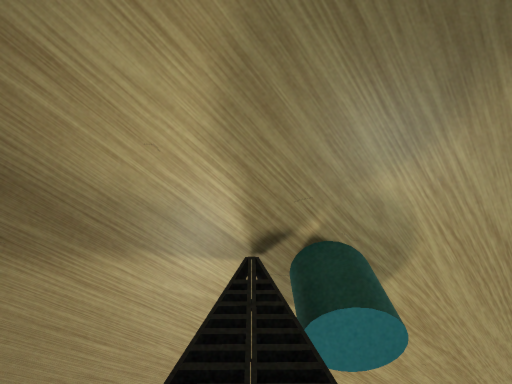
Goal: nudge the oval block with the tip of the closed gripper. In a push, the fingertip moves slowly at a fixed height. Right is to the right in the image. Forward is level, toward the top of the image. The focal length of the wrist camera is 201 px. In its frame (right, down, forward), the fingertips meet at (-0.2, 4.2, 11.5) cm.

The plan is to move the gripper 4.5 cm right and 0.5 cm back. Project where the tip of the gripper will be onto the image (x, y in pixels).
(328, 269)

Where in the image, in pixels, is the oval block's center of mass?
(341, 308)

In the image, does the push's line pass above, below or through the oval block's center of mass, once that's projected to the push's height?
Above it

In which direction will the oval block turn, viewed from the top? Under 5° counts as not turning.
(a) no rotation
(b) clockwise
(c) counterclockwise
b
